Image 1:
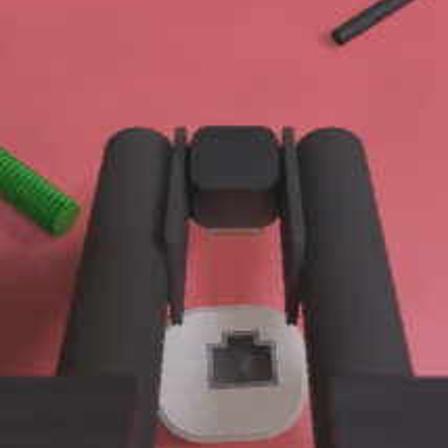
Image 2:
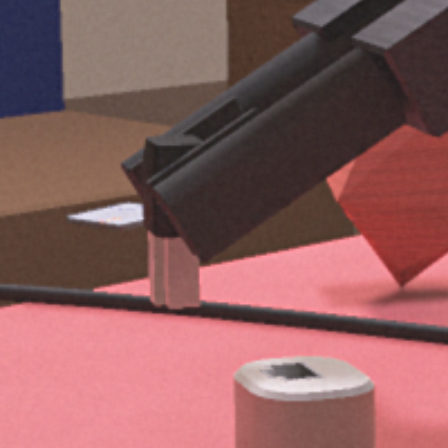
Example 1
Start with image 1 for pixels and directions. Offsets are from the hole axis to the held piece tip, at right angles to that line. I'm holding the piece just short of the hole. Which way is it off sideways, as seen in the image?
Left.

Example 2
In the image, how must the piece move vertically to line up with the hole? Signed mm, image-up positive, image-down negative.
-25.6 mm

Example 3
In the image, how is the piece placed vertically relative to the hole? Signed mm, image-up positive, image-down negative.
+25.6 mm

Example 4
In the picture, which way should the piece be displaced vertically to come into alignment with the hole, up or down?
Down
